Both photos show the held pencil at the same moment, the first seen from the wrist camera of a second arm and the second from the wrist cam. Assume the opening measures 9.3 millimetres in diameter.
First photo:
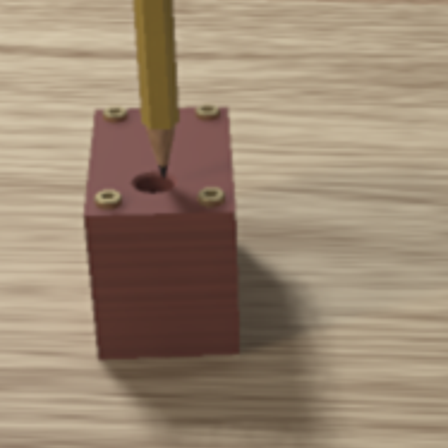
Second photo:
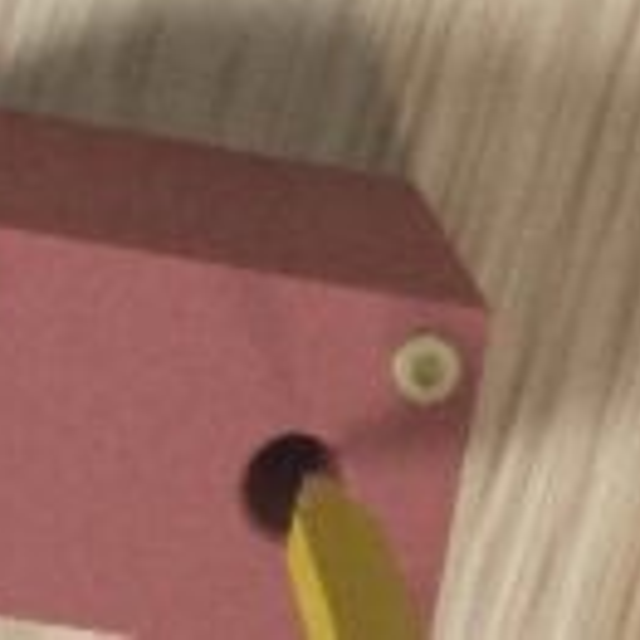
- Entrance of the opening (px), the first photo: [154, 182]
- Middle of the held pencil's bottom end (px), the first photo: [163, 177]
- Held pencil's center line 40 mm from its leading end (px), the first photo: [153, 11]
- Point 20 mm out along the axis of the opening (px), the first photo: [149, 103]
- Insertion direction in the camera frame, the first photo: [-0.02, 0.80, 0.60]
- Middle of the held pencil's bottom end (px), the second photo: [310, 471]
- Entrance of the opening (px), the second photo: [296, 487]
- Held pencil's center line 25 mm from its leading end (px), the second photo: [353, 599]
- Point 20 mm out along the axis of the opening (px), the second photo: [328, 588]
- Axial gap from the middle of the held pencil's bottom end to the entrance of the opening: 2 mm
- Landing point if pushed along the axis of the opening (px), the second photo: [308, 463]
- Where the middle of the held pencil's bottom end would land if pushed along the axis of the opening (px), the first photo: [164, 183]

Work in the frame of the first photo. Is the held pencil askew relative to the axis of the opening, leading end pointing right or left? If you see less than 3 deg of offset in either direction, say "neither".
neither

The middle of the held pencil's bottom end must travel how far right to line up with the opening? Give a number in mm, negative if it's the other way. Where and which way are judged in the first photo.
-2

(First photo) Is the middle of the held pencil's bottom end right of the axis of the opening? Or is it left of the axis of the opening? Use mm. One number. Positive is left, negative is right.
-2

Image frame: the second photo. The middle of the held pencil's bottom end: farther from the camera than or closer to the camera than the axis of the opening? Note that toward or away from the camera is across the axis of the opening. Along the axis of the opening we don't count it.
Closer
